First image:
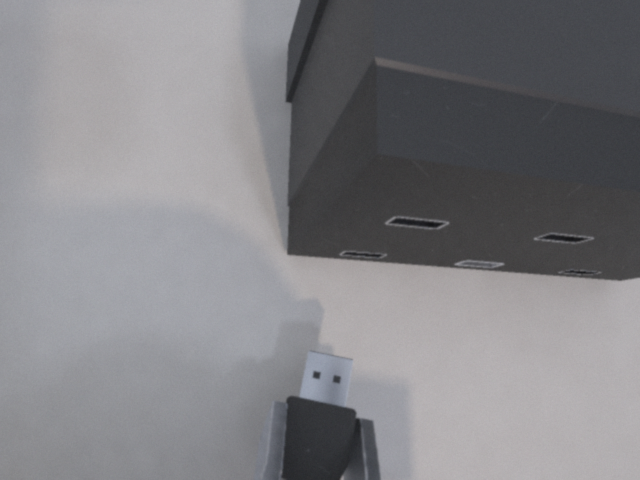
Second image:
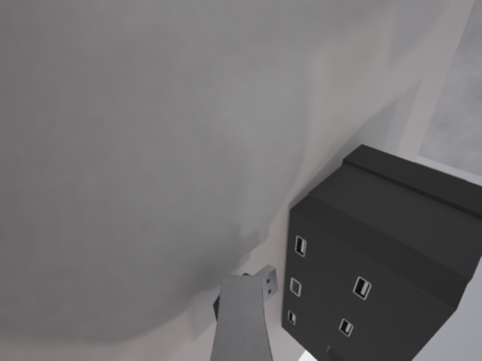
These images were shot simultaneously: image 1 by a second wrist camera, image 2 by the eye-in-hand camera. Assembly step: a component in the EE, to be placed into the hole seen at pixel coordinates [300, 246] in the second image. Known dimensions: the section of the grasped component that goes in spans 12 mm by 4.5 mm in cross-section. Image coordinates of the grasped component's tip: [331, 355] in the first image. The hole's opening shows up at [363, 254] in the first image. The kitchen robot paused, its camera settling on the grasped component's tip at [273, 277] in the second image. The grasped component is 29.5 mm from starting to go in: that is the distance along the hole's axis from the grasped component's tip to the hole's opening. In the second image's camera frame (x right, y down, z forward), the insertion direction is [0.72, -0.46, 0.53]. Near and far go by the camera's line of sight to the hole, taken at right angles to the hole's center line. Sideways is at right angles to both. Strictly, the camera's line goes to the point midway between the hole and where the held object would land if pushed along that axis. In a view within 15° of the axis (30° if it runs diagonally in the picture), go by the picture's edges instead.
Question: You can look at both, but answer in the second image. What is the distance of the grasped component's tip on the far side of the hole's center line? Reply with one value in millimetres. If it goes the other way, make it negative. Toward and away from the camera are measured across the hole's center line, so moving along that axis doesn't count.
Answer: -13.0
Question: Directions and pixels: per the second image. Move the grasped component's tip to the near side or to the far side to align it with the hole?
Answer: Far side
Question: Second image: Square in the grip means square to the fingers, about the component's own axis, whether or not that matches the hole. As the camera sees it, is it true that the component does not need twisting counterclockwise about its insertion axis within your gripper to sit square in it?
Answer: Yes
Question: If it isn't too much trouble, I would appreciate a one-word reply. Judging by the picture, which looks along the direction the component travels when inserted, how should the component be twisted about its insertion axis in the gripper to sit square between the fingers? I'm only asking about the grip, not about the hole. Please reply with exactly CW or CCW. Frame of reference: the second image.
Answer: CW
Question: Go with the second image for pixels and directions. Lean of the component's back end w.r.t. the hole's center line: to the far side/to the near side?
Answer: Near side
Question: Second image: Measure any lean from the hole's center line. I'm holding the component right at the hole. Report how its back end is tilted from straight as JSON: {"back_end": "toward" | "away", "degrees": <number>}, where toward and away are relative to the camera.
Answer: {"back_end": "toward", "degrees": 10}
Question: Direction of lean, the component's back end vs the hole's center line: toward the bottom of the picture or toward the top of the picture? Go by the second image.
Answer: Up
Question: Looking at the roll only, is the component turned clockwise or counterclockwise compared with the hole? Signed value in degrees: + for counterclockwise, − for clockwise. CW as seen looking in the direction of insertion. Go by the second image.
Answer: +19
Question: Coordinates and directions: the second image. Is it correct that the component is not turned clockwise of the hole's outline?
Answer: Yes
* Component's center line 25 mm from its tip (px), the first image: [312, 458]
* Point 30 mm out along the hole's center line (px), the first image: [363, 357]
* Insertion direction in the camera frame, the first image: [0.02, -0.97, 0.25]
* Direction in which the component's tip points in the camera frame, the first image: [0.20, -0.93, 0.31]
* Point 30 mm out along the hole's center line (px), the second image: [262, 283]
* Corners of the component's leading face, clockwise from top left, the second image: [267, 263], [275, 267], [278, 290], [271, 286]
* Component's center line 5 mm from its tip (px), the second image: [265, 283]
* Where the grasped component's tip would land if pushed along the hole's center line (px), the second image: [312, 238]
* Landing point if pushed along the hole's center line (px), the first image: [332, 246]
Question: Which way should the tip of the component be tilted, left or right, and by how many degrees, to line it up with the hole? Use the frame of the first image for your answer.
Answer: Left, 10 degrees
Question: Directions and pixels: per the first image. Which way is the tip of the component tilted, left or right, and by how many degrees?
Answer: Right, 10 degrees
